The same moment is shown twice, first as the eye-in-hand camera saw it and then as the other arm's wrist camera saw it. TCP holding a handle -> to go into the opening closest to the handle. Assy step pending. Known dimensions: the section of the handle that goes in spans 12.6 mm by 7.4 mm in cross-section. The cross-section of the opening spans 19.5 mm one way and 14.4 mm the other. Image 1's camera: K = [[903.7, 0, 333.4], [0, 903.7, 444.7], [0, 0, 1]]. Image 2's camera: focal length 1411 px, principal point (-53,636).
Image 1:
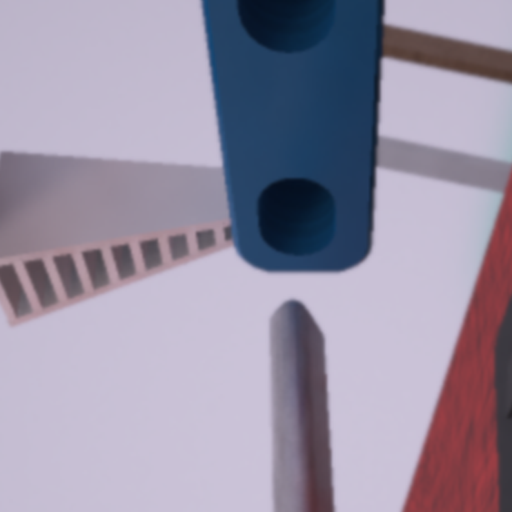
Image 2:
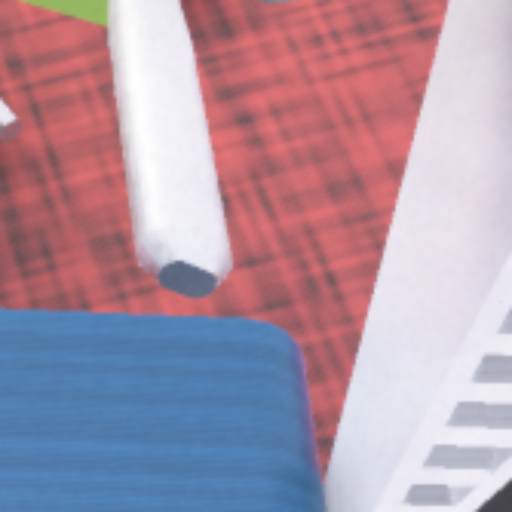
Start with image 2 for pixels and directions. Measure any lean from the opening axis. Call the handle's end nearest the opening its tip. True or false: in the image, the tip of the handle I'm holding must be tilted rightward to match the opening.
False

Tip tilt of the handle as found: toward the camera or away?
As found, the tip is tilted 2° toward the camera.

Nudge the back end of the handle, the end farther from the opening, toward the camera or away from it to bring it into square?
Toward the camera

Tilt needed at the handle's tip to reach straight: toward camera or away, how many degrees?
Away, 2°

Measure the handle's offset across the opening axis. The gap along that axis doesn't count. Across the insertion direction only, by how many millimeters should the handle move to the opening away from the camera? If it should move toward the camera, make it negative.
-1 mm

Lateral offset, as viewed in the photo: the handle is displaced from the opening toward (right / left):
Right

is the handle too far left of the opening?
no
